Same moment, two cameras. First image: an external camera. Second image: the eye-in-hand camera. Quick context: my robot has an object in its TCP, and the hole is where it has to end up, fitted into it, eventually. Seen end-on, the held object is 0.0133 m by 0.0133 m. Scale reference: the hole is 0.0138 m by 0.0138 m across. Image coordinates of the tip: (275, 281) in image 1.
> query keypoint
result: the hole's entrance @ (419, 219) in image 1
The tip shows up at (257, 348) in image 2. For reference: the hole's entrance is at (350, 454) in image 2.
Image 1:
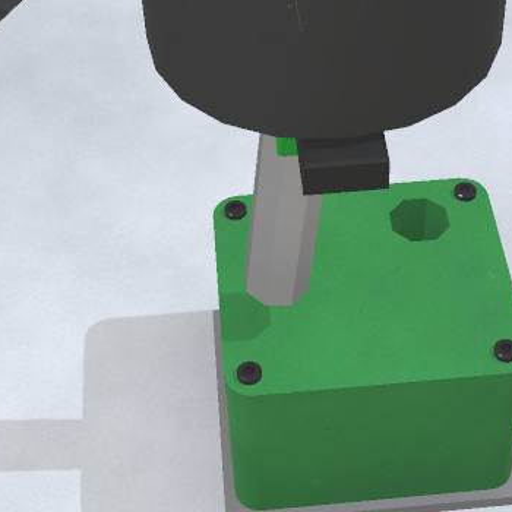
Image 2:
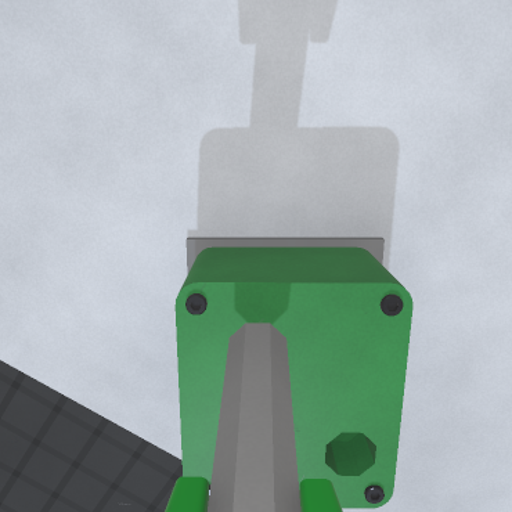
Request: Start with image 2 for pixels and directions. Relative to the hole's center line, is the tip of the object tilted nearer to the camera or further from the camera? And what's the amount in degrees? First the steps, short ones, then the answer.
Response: Tip at (257, 348)
30 mm back along its center line: (256, 426)
If it were straight, that would be at (258, 410)
The difference has a component of 16.3 px further from the camera
At about 4.88 px/mm, that's 16.3 / 4.88 = 3.3 mm
Its rear end leans asin(3.3 / 30) = 6° that way, so its tip points nearer to the camera
Answer: 6° nearer
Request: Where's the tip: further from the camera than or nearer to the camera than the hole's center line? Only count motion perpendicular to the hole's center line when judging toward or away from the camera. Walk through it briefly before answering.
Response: Image 2: tip at (257, 348), hole at (350, 454)
Image 1: tip at (275, 281), hole at (419, 219)
Let g be the gap along the axis, d the offset away from image 2's camera, and s the offset to the right in image 2
s ≈ -17.9 mm
In image 2 it looks -28.3 mm out along the axis: 0.56 g + 0.82 d + 0.08 s = -28.3
In image 1 it looks -30.1 mm across the axis (right is positive): 0.92 d - 0.4 s = -30.1
Solving: g = 11.3 mm, d = -40.5 mm
Answer: nearer
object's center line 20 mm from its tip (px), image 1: (284, 218)
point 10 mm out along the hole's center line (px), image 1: (421, 190)
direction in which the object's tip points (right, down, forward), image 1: [-0.10, 0.71, 0.69]
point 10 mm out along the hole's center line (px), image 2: (357, 476)
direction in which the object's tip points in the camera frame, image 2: [0.05, -0.43, 0.90]
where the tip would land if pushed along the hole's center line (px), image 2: (257, 331)
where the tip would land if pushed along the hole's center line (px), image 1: (277, 316)
